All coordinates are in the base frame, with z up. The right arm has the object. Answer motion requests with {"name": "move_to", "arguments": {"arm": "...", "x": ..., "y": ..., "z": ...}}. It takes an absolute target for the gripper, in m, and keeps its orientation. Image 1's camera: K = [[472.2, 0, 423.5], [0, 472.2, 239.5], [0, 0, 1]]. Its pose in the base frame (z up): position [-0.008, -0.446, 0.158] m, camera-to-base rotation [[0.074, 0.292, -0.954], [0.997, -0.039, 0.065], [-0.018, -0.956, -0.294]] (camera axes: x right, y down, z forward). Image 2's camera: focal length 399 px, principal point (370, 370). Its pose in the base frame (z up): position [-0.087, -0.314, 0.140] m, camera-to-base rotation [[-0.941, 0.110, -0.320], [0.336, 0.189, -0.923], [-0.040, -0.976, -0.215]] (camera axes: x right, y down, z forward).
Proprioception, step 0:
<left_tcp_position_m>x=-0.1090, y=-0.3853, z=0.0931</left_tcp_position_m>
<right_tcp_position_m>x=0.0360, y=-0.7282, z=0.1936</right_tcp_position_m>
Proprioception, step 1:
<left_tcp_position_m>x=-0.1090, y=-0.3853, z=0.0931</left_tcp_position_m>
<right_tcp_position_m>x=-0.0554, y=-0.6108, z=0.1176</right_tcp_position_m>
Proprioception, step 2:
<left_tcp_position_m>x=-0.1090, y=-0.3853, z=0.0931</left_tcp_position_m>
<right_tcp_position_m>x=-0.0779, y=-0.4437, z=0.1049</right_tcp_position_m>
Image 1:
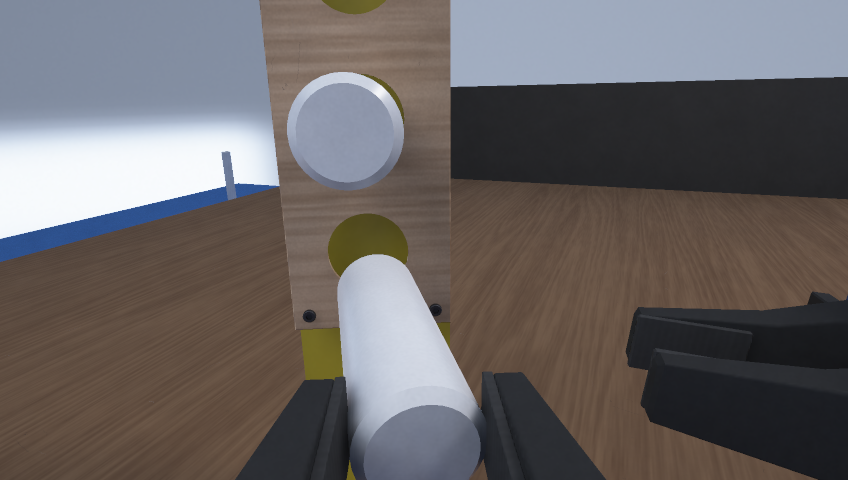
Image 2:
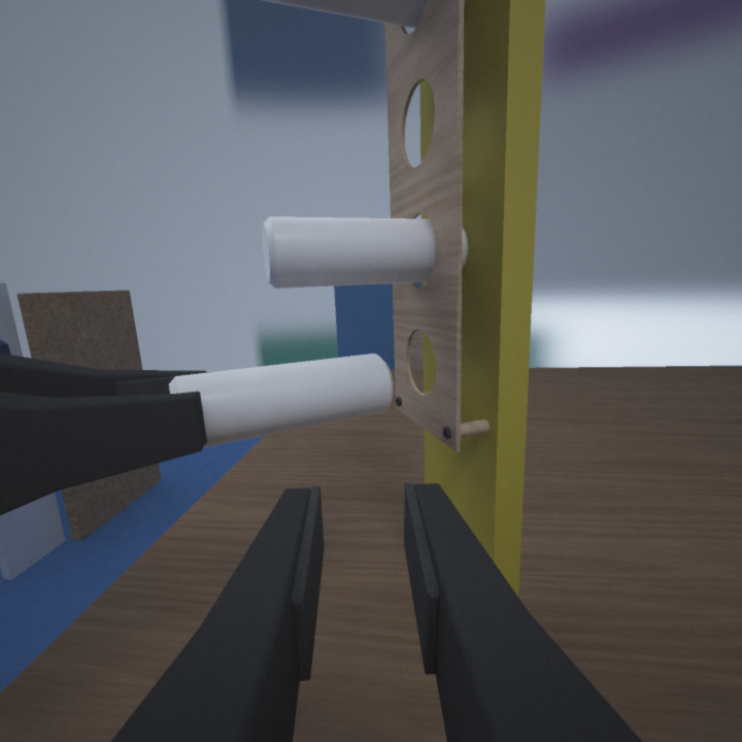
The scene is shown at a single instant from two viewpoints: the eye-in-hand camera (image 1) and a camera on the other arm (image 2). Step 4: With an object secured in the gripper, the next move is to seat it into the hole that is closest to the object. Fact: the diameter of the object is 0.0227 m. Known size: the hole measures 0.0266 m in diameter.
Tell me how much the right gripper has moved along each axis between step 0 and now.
x=-0.1139, y=0.2845, z=-0.0887

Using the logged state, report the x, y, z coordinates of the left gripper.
x=-0.1090, y=-0.3853, z=0.0931

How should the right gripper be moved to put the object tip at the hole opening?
{"name": "move_to", "arguments": {"arm": "right", "x": -0.0957, "y": -0.4463, "z": 0.1104}}

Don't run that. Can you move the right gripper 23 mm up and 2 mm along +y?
{"name": "move_to", "arguments": {"arm": "right", "x": -0.0779, "y": -0.4417, "z": 0.1279}}
